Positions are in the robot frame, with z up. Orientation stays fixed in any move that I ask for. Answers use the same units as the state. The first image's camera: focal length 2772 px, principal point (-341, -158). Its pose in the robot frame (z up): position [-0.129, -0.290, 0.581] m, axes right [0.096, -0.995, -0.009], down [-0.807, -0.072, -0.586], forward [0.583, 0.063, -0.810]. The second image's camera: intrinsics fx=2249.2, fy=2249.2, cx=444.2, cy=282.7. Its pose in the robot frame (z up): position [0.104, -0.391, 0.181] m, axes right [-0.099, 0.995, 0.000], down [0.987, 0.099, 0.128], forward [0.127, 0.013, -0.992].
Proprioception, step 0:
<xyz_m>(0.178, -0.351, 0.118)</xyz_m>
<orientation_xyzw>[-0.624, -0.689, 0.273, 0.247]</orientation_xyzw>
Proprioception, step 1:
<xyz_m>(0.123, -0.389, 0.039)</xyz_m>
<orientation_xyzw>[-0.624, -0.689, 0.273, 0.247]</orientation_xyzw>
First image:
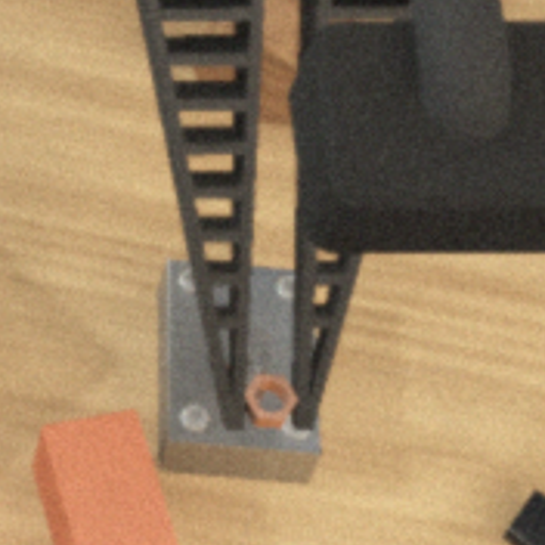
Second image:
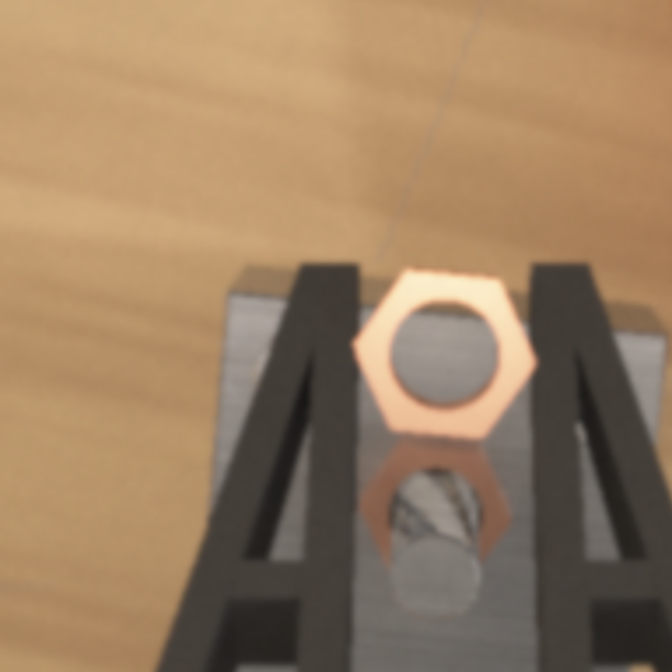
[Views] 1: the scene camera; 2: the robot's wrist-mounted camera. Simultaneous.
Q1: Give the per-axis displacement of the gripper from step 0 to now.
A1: (-0.055, -0.038, -0.079)
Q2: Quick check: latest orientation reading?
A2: [-0.624, -0.689, 0.273, 0.247]
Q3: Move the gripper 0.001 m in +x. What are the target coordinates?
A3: (0.124, -0.389, 0.039)
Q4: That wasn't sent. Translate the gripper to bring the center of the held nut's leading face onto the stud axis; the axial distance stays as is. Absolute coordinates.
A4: (0.138, -0.388, 0.039)
